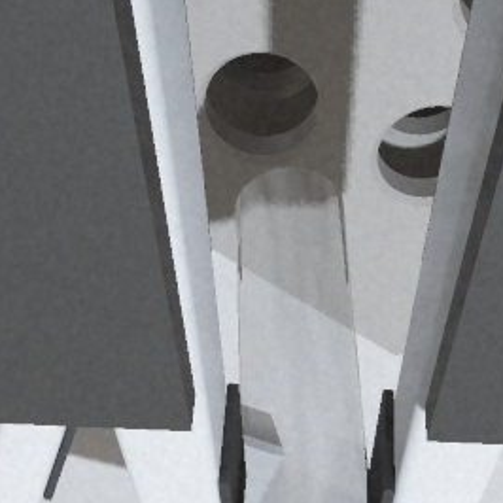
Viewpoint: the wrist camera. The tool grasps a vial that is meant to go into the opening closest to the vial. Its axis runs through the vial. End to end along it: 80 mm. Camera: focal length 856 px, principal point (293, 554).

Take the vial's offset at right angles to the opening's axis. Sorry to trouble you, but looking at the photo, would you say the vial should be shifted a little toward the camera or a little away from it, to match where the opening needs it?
away
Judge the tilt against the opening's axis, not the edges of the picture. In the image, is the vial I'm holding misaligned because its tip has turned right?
No
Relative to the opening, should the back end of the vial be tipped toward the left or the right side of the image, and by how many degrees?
Toward the left side, 3 degrees
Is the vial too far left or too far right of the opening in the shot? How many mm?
Right, 5.4 mm
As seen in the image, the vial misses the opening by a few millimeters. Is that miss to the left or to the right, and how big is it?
To the right, 5.4 mm
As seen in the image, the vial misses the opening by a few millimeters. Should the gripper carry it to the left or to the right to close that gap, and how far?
To the left, 5.4 mm
